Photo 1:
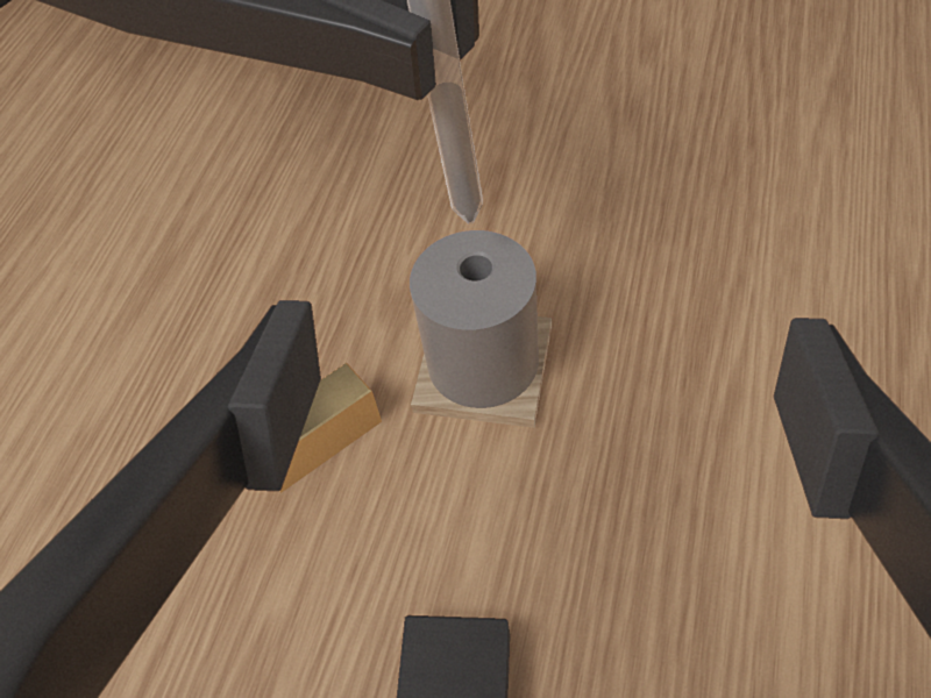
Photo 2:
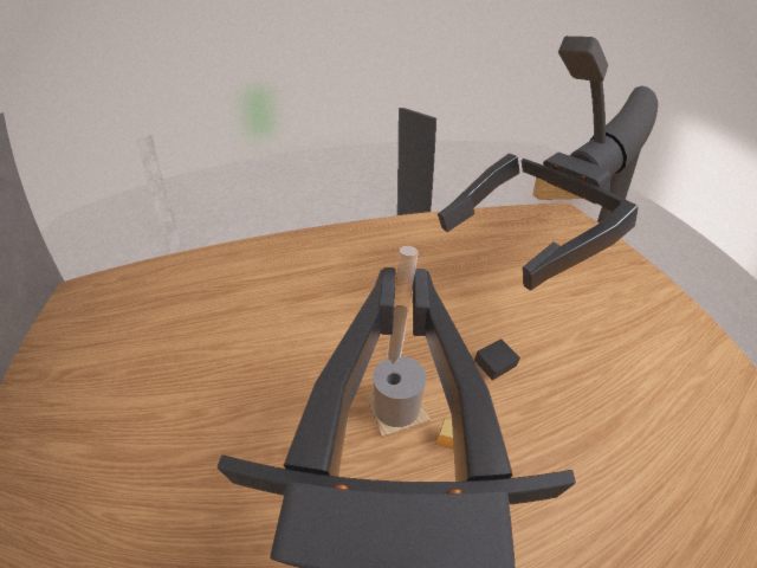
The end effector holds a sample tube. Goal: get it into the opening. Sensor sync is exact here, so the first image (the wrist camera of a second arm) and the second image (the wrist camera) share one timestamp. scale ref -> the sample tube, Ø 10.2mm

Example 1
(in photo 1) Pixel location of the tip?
x=470, y=221
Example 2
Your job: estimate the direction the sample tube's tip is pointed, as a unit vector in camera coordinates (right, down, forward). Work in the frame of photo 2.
[-0.06, 0.79, 0.62]
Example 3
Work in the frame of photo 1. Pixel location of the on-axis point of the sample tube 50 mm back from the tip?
x=448, y=106
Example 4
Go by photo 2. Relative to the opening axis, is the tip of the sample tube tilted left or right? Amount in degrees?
Left, 4 degrees
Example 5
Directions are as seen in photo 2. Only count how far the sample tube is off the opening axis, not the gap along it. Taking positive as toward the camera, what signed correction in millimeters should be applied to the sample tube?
-1 mm
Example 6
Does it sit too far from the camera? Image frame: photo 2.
No.
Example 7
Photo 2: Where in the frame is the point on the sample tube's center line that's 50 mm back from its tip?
x=399, y=315
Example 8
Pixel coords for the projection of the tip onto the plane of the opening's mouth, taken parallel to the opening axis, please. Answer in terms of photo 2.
x=392, y=379
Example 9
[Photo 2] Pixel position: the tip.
x=392, y=363
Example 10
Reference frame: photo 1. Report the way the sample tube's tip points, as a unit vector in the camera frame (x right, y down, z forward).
[0.12, 0.50, 0.86]
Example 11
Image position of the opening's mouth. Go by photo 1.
x=475, y=266
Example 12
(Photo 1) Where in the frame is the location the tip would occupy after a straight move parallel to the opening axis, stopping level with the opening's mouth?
x=475, y=263
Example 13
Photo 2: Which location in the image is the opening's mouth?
x=393, y=378
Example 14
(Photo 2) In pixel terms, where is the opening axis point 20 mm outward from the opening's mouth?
x=394, y=363
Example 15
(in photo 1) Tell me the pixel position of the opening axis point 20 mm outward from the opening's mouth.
x=471, y=226
